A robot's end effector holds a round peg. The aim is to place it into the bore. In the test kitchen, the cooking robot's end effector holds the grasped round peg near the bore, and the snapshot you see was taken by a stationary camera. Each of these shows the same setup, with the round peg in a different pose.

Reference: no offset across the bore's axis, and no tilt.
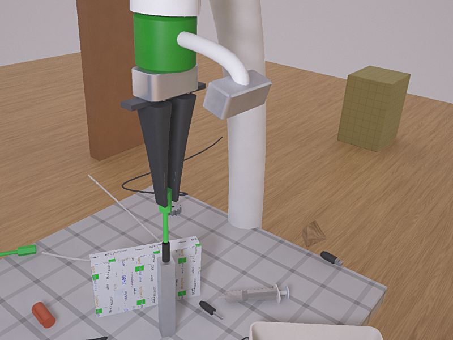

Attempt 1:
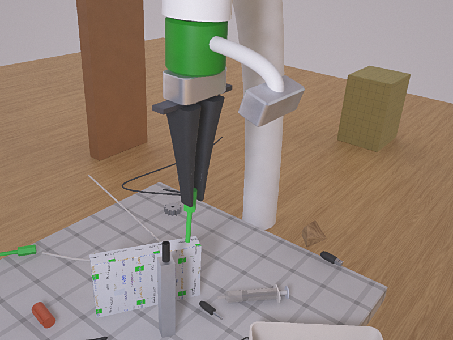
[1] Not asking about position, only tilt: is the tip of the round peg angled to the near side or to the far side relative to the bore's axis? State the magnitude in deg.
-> near side, 3 deg

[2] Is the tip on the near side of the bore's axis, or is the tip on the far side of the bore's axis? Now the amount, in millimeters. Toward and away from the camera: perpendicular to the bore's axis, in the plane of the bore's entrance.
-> far side, 2.1 mm

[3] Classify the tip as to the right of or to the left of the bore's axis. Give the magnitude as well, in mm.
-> right, 26.1 mm

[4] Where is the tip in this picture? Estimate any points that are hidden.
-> (187, 241)

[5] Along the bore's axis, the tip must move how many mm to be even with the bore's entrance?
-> 0.6 mm

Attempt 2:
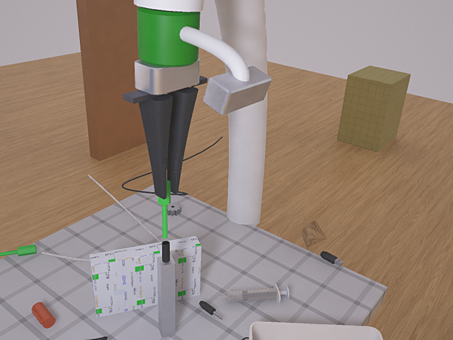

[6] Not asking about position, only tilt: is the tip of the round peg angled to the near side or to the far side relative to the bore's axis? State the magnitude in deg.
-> near side, 11 deg

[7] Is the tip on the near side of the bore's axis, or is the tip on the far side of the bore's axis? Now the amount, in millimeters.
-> far side, 0.9 mm

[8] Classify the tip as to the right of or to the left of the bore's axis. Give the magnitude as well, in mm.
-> left, 0.9 mm

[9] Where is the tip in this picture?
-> (165, 237)

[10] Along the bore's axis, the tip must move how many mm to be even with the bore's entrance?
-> 7.4 mm

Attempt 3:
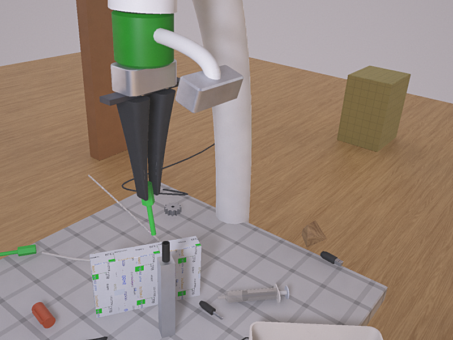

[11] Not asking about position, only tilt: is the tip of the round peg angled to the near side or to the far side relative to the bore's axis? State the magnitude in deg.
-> near side, 2 deg

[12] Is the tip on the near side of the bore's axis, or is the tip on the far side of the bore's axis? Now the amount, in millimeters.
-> far side, 16.4 mm

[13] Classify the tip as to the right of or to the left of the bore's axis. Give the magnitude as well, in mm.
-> left, 14.2 mm

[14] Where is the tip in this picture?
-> (153, 234)

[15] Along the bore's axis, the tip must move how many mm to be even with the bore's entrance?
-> 2.0 mm

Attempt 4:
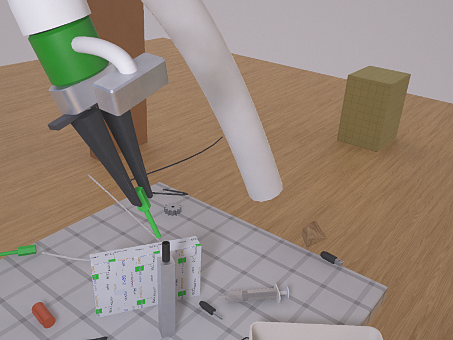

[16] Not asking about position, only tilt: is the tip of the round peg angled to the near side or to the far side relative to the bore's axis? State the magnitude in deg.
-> far side, 1 deg

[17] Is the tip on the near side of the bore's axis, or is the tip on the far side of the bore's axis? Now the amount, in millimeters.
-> far side, 6.9 mm

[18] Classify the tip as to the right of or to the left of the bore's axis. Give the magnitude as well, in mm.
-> left, 8.2 mm

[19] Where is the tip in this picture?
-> (158, 236)

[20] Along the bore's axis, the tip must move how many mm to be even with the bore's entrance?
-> 5.0 mm

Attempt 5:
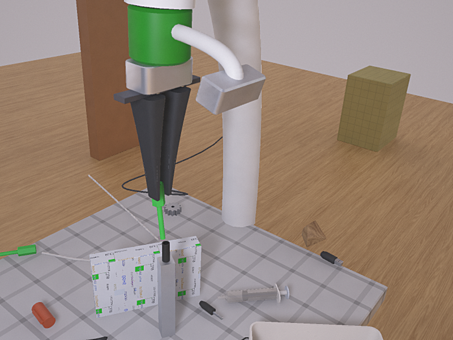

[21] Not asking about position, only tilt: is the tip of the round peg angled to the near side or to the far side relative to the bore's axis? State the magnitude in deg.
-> near side, 8 deg

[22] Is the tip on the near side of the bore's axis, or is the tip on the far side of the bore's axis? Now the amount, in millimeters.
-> near side, 4.4 mm

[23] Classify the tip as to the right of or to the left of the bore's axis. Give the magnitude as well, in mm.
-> left, 3.4 mm

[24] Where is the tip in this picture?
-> (162, 238)

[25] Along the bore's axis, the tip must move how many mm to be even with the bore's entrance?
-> 10.1 mm

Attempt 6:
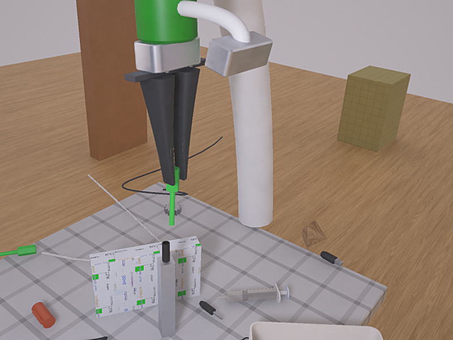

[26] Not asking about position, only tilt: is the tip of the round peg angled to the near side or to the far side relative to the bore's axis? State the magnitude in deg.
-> near side, 8 deg

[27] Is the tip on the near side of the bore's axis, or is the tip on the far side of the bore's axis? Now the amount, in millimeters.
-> far side, 0.3 mm

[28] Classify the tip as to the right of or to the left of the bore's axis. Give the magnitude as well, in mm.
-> right, 7.0 mm

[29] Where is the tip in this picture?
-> (171, 224)

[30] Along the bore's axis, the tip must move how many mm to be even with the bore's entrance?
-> 26.0 mm
